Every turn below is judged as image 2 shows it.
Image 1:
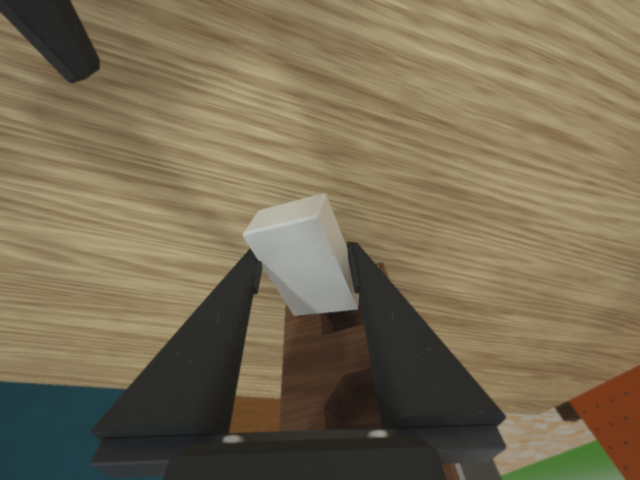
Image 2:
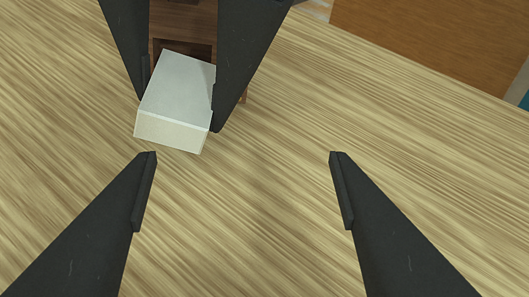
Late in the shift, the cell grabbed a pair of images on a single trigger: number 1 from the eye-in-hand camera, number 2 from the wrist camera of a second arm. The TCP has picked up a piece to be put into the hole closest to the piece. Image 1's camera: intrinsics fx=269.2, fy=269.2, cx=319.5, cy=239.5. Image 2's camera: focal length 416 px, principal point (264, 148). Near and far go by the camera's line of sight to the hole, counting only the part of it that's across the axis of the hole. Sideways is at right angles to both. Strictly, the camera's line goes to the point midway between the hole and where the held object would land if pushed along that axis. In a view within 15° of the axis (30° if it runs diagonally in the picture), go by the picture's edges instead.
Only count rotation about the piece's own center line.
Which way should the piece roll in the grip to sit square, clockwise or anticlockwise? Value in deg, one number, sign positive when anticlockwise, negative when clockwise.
13

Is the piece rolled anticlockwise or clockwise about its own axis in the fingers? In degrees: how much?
Clockwise, 13 degrees

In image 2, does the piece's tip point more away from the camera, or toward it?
Away

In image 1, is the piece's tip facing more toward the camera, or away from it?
Away
